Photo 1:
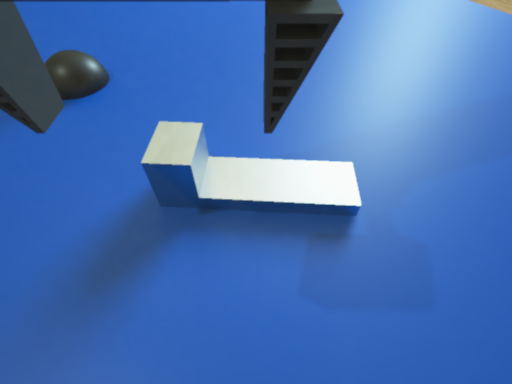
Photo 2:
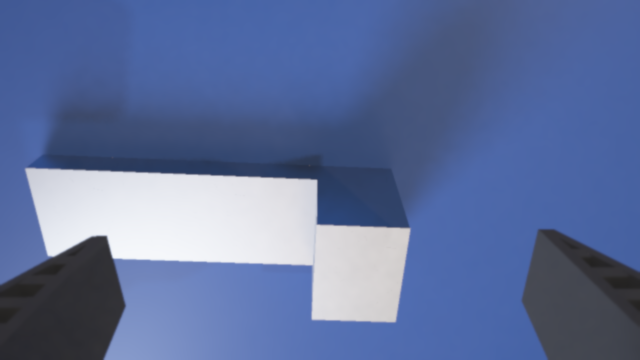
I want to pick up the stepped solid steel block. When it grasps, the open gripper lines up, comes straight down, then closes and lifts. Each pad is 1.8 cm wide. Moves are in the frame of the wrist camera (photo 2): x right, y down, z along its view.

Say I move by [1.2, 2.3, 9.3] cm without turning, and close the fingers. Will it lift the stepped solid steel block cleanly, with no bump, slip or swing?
Yes.

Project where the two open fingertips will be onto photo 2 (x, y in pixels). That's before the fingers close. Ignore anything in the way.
[246, 285] and [455, 282]

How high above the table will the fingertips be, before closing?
1.5 cm

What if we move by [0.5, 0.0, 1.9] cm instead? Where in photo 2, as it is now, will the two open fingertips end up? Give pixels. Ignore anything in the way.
[171, 256] and [515, 251]
